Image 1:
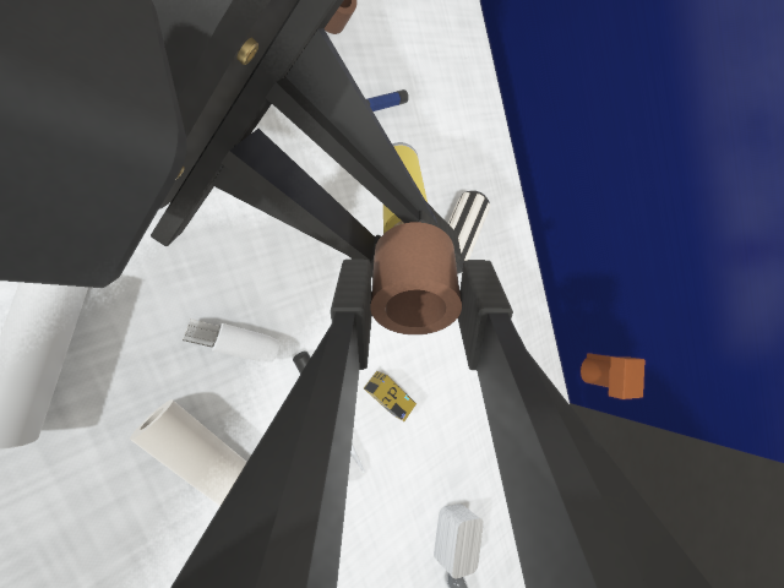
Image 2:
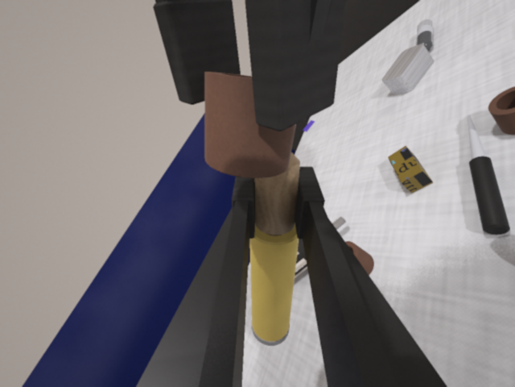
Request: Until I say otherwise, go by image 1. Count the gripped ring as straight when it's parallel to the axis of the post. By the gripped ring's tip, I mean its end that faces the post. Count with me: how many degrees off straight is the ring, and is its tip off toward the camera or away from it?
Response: 5 degrees, toward the camera.
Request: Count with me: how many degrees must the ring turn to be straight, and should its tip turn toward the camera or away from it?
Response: 5 degrees, away from the camera.
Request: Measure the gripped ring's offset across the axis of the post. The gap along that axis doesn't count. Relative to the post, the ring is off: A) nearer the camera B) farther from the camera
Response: A
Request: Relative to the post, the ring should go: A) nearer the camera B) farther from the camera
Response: B
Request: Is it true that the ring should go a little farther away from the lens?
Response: Yes
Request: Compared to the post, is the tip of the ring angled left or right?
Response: Right.
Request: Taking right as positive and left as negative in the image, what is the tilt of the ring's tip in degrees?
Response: 4°
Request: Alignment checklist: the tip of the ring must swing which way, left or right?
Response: left
